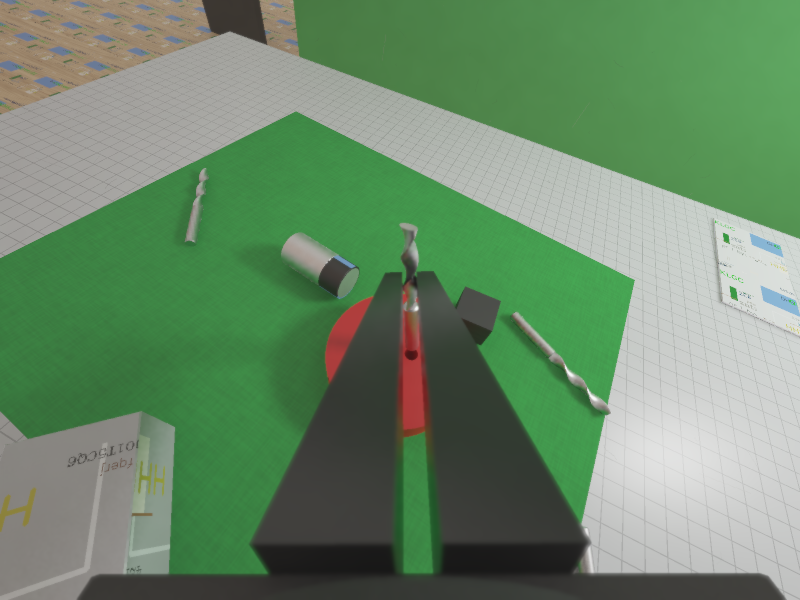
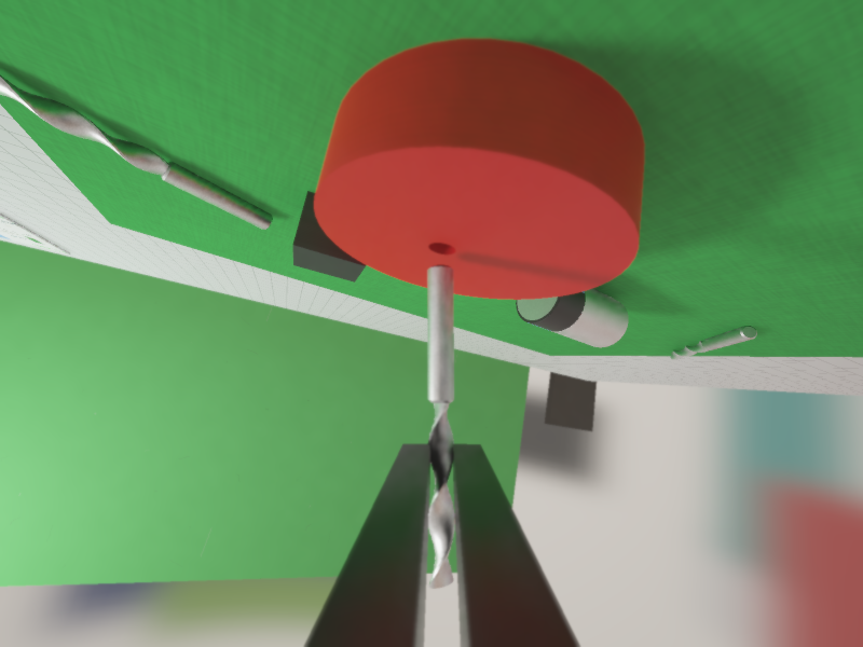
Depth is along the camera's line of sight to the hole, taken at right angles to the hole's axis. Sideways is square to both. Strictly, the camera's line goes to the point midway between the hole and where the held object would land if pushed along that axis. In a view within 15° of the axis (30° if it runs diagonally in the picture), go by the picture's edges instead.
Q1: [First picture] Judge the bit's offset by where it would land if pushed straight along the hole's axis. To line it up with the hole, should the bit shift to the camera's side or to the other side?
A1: the camera's side
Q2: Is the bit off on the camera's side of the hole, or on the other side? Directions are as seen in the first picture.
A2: the other side
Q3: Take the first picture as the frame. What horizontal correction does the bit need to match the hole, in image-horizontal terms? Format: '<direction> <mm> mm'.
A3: right 1.4 mm
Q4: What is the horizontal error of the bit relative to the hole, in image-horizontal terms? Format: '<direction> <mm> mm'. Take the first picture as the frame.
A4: left 1.4 mm
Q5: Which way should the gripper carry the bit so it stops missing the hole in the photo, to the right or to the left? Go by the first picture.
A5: It should carry it to the right.
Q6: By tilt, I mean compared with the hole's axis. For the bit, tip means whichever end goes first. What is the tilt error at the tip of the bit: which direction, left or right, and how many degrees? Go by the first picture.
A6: Right, 11°
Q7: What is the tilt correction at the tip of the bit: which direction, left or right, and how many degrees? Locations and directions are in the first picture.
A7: Left, 11°
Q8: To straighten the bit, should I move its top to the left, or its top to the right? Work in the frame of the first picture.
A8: Top to the right
